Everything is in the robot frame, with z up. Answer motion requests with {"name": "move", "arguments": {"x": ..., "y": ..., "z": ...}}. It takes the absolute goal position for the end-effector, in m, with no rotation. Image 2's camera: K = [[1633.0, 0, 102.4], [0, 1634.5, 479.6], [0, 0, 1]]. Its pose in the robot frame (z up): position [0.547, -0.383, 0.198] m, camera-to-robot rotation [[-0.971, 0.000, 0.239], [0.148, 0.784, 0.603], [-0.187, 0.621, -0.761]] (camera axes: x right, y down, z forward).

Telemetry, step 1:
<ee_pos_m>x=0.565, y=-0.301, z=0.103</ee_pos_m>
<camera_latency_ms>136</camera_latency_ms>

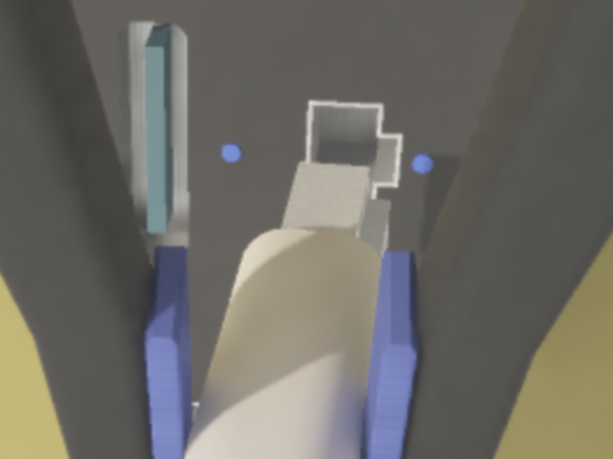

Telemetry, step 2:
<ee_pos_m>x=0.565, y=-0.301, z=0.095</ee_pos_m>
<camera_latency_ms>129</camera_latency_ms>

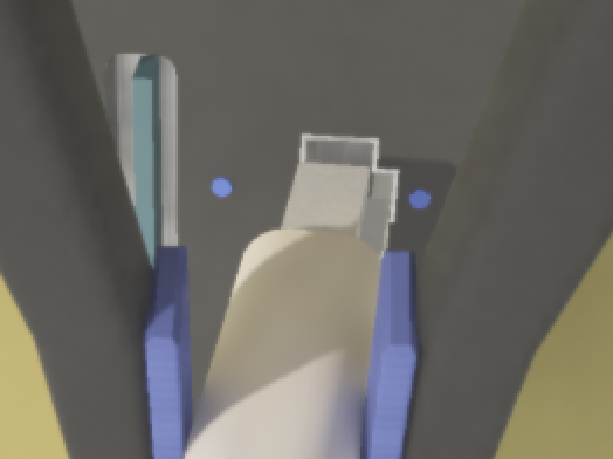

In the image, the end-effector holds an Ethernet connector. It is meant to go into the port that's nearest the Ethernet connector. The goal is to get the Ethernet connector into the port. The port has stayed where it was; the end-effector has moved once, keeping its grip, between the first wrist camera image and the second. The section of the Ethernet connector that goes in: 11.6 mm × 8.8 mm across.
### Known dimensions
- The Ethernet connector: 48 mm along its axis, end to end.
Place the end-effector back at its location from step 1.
{"name": "move", "arguments": {"x": 0.565, "y": -0.301, "z": 0.103}}
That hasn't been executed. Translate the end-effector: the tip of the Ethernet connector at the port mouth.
{"name": "move", "arguments": {"x": 0.566, "y": -0.298, "z": 0.084}}
